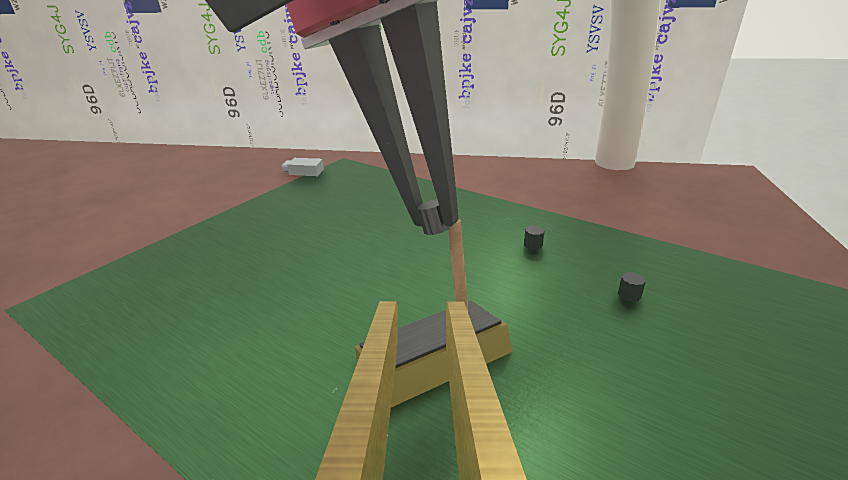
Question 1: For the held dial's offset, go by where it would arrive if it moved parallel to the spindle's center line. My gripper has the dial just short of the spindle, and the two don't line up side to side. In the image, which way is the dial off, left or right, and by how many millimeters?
Left, 10 mm

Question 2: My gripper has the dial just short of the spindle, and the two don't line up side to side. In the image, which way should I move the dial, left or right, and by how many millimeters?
Right, 10 mm

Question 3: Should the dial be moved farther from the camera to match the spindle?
Yes

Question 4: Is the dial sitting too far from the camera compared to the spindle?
No

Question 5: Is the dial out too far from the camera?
No

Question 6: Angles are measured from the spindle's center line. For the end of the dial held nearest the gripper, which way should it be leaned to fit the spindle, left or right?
right

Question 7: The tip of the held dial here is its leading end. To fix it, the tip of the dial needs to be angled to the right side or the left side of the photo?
It needs to be angled to the left side.
